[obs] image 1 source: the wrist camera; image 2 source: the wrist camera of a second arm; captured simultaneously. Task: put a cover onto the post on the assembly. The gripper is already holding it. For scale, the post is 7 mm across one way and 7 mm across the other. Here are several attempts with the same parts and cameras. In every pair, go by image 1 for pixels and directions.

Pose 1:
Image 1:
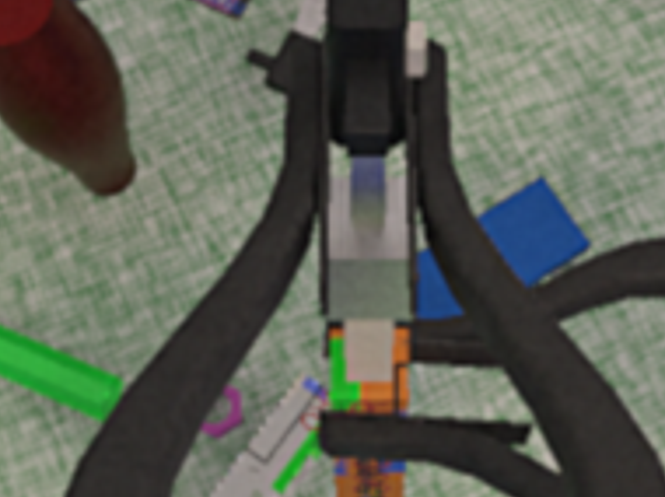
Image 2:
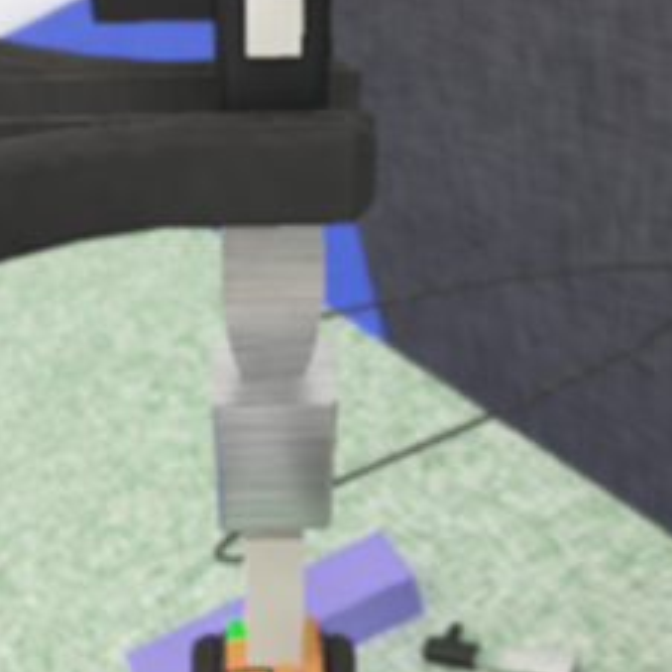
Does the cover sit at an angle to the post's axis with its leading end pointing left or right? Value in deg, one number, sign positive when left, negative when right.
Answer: 0.0
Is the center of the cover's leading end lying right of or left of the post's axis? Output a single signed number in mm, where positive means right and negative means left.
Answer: 0.0
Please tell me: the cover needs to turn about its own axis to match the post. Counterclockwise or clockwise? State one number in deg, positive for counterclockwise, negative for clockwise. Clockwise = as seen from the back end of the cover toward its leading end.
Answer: 0.0
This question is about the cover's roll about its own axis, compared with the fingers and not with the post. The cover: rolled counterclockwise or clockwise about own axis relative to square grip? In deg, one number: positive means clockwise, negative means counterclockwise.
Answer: 0.0
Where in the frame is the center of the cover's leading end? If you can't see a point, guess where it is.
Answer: (368, 281)
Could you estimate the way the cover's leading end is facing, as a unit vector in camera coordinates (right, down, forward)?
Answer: [-0.01, 0.60, 0.80]

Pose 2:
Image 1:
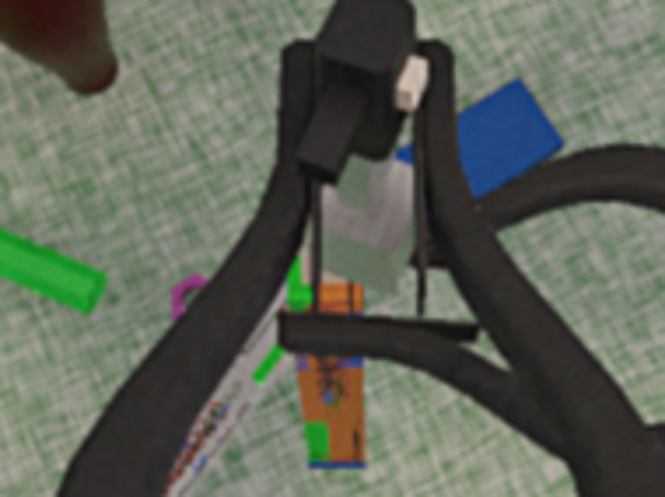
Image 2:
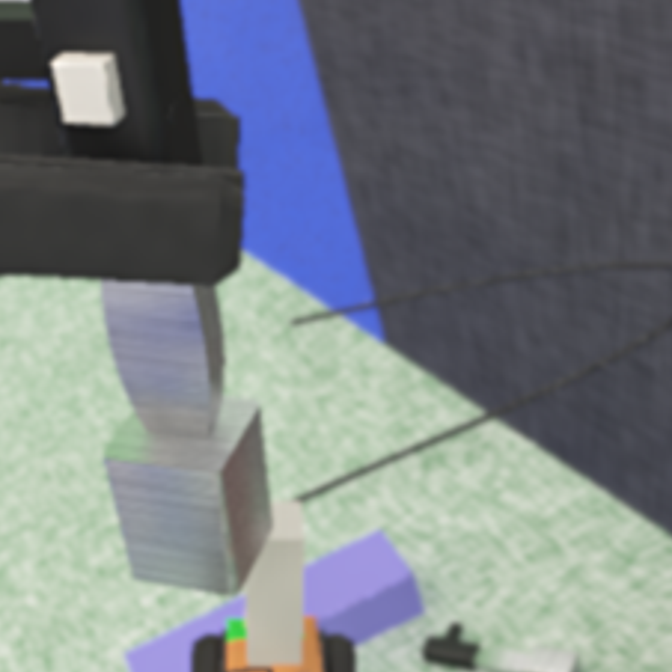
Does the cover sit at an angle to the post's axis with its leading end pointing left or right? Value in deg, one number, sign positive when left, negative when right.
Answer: -0.2
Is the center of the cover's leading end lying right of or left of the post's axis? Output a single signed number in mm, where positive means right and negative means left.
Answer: 6.6
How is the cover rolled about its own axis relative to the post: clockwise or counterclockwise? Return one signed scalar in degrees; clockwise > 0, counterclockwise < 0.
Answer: 22.0
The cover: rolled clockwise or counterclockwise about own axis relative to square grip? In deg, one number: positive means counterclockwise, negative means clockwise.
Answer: -22.0
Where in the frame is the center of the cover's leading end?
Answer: (368, 244)
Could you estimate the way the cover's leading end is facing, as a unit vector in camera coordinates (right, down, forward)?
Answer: [-0.02, 0.45, 0.89]
